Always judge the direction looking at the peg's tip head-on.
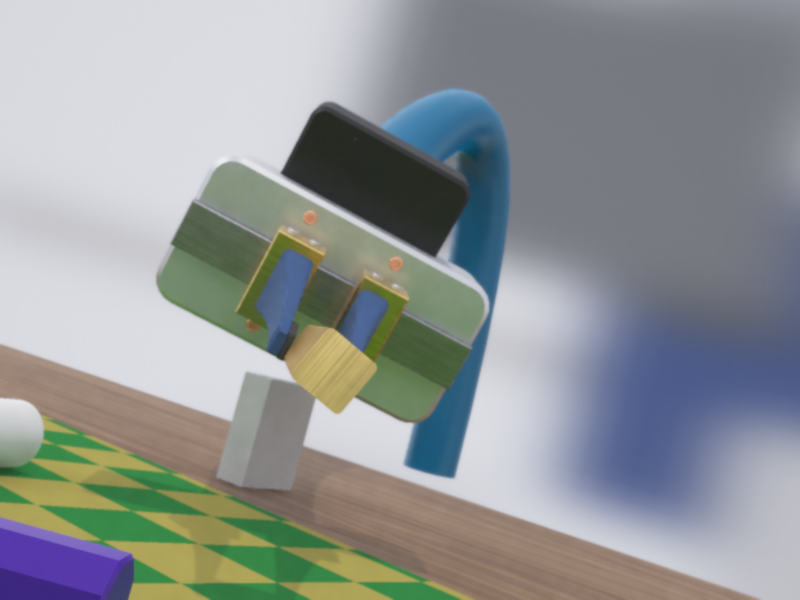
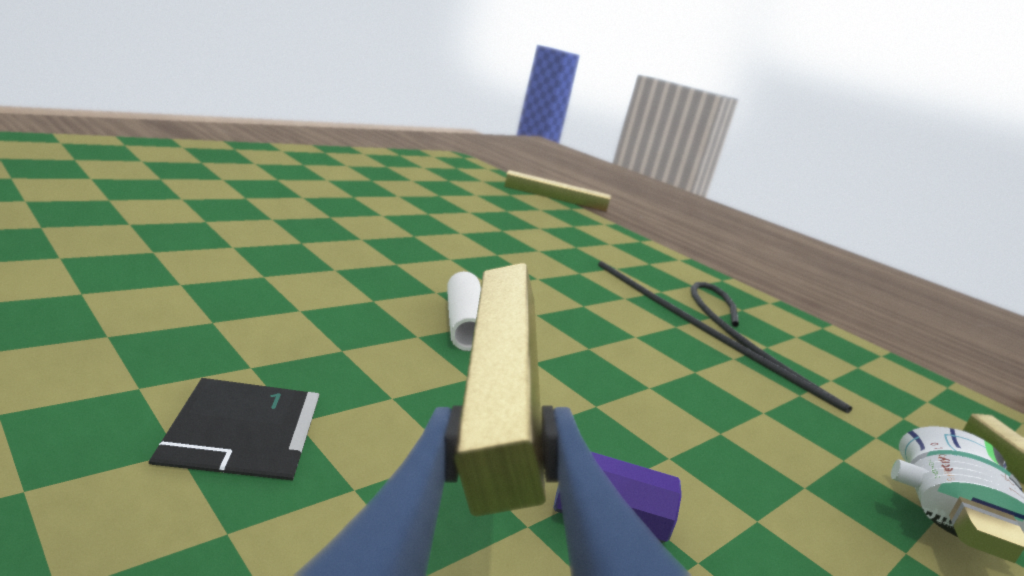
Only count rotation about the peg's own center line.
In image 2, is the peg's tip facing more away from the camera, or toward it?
away
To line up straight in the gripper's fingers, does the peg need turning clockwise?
no
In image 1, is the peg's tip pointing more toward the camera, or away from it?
toward
